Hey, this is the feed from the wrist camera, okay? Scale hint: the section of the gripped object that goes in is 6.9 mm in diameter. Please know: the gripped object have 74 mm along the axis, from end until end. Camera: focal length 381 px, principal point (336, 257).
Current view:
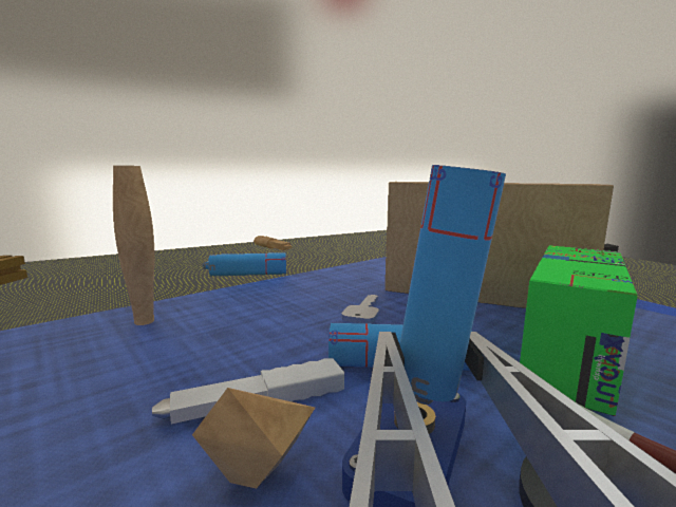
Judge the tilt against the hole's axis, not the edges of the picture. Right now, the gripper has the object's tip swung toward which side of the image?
Left
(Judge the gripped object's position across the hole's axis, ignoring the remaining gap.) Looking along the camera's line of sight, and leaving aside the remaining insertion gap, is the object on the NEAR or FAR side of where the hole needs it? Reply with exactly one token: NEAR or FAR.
NEAR
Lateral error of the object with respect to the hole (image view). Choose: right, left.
Right
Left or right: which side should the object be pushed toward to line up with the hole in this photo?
left
